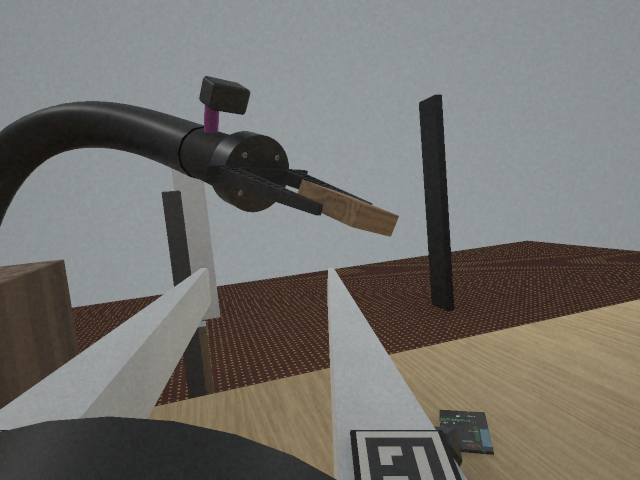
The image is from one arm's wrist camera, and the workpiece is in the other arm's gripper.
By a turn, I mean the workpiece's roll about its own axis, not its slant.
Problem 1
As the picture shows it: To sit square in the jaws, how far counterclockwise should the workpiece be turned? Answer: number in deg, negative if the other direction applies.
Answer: 12.5
